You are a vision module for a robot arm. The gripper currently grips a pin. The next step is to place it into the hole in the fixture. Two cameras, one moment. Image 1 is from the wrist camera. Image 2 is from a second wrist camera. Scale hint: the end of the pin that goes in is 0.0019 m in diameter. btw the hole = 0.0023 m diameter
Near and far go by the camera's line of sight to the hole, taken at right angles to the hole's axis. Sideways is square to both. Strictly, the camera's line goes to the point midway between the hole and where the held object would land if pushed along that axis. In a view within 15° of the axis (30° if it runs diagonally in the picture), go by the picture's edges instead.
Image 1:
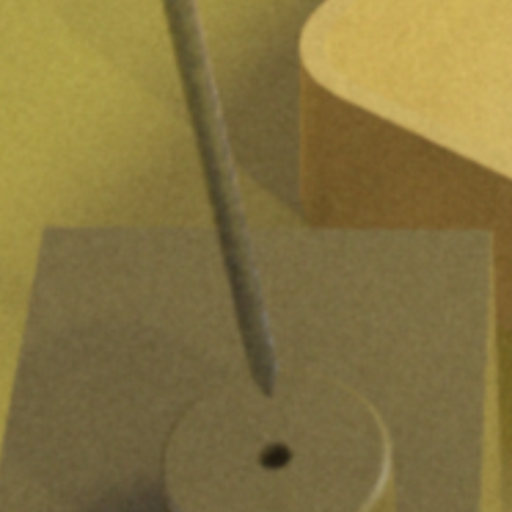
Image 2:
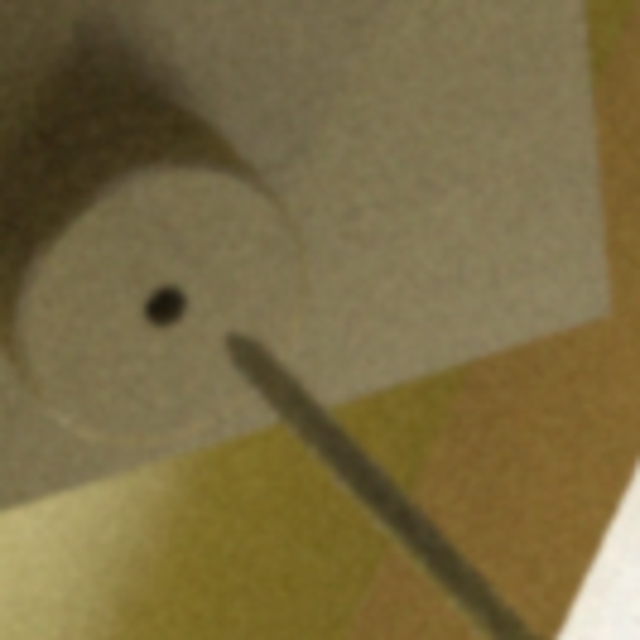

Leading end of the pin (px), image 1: [269, 397]
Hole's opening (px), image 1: [274, 456]
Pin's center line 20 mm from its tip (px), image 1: [221, 185]
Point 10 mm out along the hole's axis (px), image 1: [260, 361]
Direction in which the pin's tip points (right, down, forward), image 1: [0.04, 0.63, 0.78]
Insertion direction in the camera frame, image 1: [-0.01, 0.62, 0.79]
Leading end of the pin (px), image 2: [227, 333]
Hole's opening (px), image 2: [165, 306]
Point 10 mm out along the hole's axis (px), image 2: [239, 398]
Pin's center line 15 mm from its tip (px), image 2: [347, 462]
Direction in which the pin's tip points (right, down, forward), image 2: [-0.45, -0.24, 0.86]
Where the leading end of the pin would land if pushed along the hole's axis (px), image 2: [196, 295]
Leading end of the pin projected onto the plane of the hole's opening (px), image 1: [275, 436]
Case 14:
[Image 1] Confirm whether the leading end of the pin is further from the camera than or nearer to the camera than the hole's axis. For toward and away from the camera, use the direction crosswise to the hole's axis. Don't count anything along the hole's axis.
Further
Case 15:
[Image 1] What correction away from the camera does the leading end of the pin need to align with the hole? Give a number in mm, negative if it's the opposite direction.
-2
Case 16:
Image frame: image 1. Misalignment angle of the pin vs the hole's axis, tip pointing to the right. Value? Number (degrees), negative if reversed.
+3
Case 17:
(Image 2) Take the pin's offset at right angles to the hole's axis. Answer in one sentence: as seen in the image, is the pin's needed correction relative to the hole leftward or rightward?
Its needed correction is leftward.
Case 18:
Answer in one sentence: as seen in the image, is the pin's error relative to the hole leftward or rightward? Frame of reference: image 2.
Its error is rightward.
